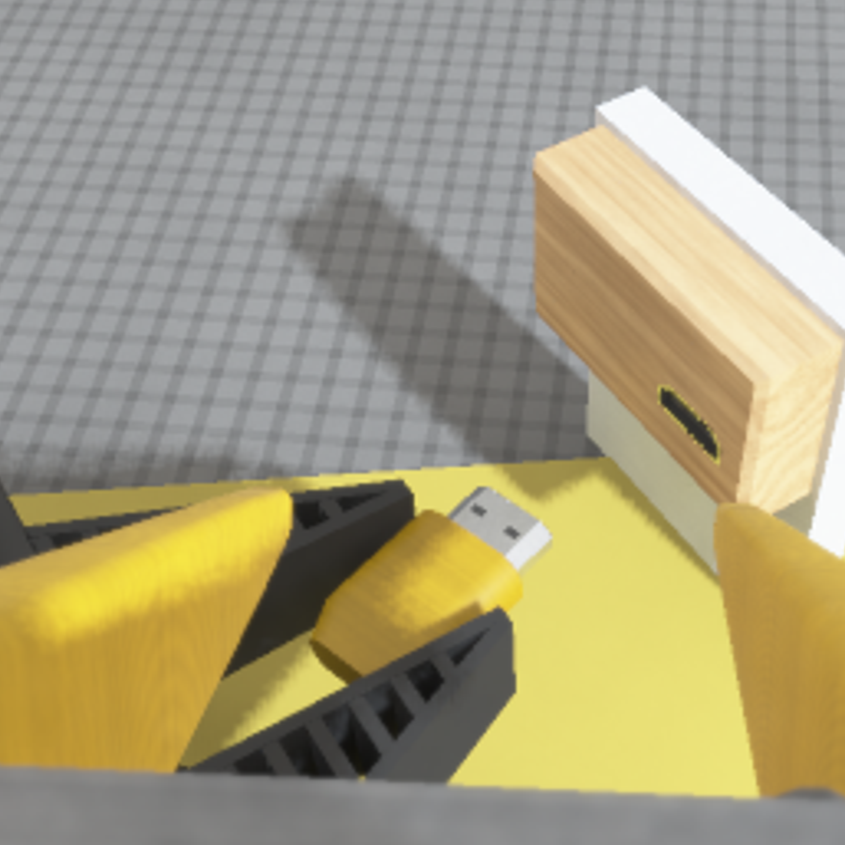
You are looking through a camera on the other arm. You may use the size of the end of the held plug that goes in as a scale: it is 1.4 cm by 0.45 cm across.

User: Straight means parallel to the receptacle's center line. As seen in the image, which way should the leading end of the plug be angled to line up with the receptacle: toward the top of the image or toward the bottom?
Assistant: bottom

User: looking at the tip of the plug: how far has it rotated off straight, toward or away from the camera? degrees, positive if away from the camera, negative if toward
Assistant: +9°

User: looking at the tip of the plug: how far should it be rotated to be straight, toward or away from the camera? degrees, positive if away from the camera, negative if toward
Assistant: -9°
